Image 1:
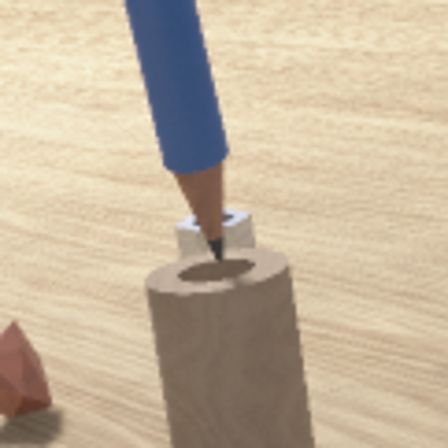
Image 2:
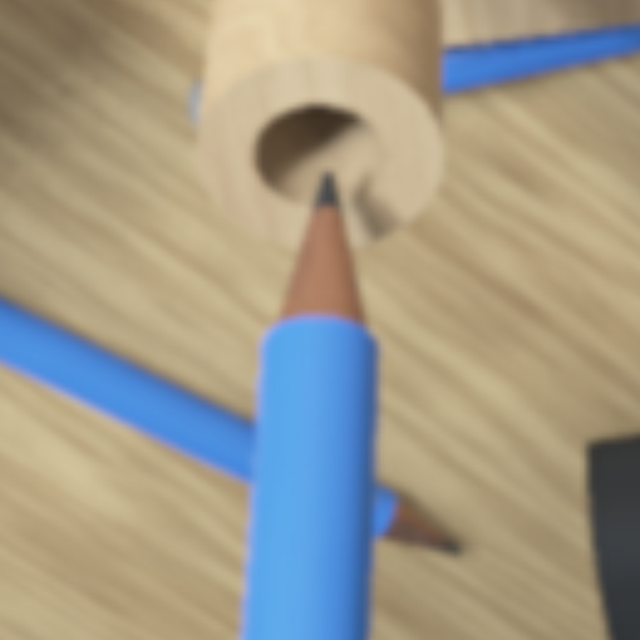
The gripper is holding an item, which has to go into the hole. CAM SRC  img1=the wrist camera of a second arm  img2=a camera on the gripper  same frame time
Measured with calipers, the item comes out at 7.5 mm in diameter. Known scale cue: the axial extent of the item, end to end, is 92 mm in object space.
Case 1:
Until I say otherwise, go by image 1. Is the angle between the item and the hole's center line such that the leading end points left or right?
right

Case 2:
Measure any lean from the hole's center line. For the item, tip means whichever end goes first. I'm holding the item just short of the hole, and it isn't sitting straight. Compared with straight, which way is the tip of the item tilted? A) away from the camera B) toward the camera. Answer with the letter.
A

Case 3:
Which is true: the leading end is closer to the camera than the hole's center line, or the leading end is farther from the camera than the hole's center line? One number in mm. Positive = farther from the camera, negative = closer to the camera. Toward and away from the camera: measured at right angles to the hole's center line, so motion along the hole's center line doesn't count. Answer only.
-1
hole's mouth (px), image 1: (216, 270)
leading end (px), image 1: (219, 260)
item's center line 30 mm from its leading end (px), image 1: (164, 20)
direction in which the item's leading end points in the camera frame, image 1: [0.24, 0.84, 0.48]
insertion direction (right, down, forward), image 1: [0.17, 0.95, 0.25]
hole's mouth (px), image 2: (319, 156)
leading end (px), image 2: (328, 174)
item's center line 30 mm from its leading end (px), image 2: (308, 588)
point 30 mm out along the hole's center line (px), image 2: (297, 490)
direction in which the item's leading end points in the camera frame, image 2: [0.10, -0.78, 0.62]
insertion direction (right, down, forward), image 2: [0.13, -0.59, 0.80]
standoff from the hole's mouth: 1 mm
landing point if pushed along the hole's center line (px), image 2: (329, 161)
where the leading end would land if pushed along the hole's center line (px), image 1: (221, 271)

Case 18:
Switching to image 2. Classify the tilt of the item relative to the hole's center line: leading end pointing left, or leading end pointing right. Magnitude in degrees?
left, 1°
